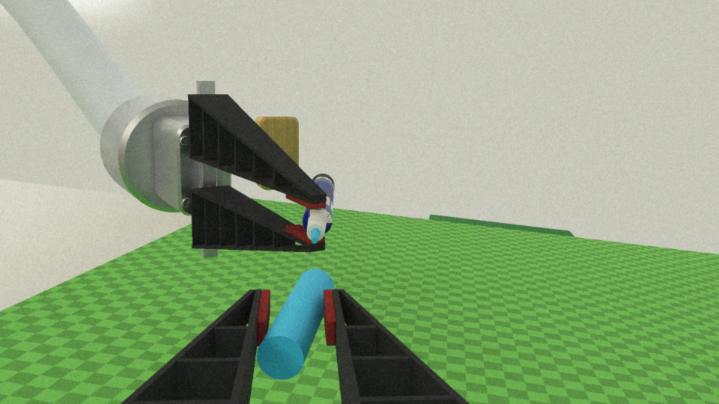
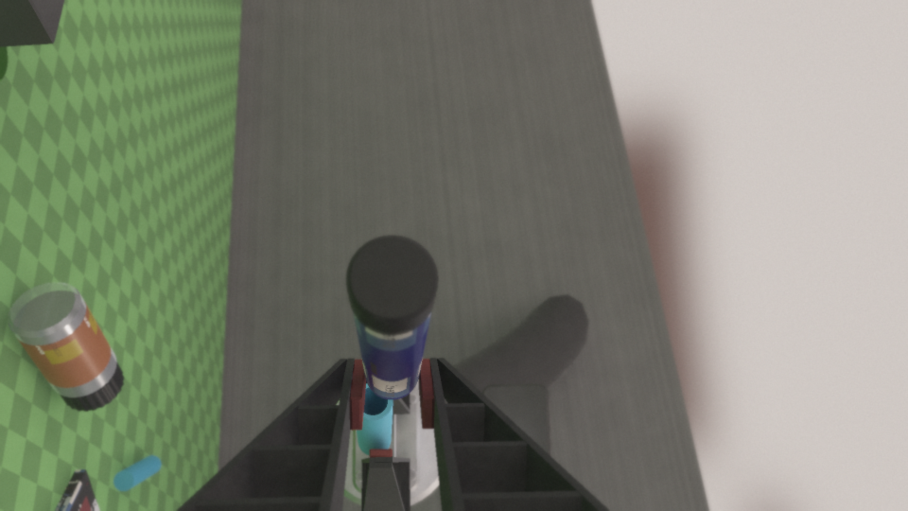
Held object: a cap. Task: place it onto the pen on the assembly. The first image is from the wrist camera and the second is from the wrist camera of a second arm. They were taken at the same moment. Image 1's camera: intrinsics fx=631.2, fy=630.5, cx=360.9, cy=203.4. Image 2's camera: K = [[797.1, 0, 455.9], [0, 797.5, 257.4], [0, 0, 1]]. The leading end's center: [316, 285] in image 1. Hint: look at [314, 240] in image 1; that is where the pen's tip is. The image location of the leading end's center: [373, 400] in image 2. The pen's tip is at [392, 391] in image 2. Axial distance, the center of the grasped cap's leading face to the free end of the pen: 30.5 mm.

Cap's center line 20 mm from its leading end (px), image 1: [303, 311]
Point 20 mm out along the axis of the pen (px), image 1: [311, 258]
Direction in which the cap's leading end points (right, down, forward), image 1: [0.11, -0.23, 0.97]
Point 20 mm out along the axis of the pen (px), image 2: [392, 402]
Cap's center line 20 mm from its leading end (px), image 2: [373, 419]
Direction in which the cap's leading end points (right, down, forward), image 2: [0.09, -0.44, -0.89]
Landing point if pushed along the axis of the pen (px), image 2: [370, 384]
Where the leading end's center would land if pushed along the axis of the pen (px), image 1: [319, 255]
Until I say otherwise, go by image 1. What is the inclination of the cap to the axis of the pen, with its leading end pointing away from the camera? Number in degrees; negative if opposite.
-2
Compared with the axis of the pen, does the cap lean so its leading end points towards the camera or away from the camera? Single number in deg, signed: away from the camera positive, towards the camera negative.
-2
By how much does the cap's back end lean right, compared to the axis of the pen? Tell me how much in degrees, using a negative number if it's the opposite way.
-8
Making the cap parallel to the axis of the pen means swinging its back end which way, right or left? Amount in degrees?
8 degrees right
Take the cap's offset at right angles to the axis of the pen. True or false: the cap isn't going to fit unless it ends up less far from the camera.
True
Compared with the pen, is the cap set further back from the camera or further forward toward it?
Further back
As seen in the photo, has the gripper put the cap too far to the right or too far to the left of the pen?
It has put it too far to the right.
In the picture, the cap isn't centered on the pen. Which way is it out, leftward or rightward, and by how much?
Rightward, 2 mm
